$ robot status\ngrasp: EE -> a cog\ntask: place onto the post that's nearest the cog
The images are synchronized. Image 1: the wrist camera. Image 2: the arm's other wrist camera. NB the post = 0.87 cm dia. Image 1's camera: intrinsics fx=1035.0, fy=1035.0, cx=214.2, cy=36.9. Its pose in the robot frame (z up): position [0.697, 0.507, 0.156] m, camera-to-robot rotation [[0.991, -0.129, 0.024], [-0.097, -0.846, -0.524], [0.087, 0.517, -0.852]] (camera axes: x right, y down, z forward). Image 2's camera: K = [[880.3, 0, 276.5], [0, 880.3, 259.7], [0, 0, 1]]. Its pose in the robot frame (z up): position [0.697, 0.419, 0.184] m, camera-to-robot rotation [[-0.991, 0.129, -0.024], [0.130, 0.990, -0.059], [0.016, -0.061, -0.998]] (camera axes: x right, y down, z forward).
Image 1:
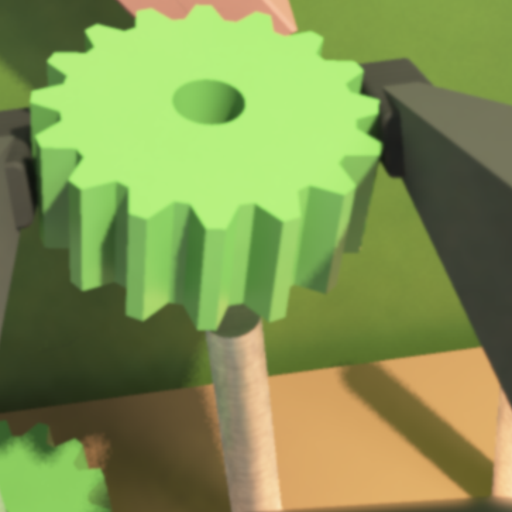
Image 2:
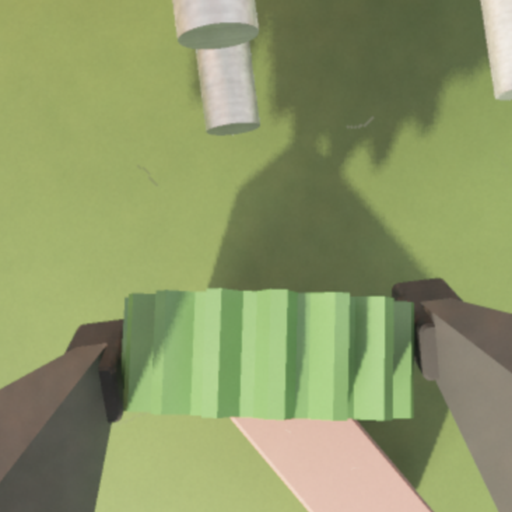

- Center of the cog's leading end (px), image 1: [201, 198]
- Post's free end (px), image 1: [232, 315]
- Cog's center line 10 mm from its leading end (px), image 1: [205, 141]
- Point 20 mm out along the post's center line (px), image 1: [219, 216]
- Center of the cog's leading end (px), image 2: [270, 302]
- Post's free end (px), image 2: [233, 129]
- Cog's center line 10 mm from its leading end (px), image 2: [268, 368]
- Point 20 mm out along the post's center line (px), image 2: [249, 252]
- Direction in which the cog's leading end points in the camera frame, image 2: [0.03, -0.99, 0.13]
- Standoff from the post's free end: 28.5 mm
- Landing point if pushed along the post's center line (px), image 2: [246, 119]
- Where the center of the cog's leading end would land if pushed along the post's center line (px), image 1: [221, 345]
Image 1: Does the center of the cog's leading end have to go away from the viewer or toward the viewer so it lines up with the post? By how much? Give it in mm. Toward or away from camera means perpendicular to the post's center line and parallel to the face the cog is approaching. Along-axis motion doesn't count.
5.5 mm away
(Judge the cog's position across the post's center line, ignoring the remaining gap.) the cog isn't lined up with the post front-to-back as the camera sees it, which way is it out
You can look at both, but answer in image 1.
forward, toward the camera
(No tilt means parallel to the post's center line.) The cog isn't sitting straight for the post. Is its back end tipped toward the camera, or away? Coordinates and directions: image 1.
Toward
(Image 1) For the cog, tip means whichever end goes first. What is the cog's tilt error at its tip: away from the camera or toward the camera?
The tip is off by 4° away from the camera.
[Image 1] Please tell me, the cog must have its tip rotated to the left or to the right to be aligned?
To the right.
